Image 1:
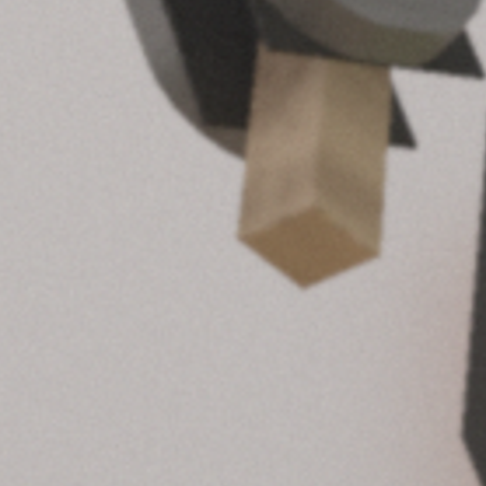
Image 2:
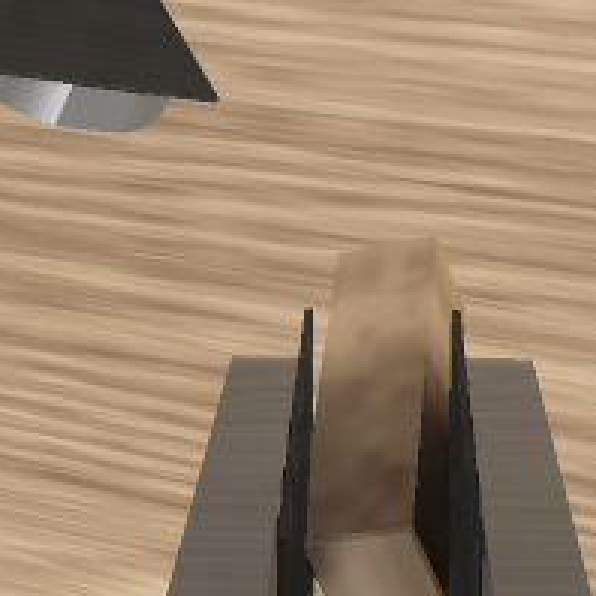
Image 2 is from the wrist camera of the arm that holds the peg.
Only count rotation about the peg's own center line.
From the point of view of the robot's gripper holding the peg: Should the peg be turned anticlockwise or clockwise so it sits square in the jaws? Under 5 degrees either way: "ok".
Clockwise
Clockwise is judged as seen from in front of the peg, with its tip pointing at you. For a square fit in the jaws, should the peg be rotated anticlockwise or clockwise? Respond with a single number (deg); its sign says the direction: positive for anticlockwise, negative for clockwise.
18
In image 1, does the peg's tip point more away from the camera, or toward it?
Toward
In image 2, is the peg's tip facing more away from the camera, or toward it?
Away
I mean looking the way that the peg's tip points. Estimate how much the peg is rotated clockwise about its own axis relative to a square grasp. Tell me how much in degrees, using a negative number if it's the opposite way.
-18
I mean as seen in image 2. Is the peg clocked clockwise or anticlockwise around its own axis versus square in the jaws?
Anticlockwise
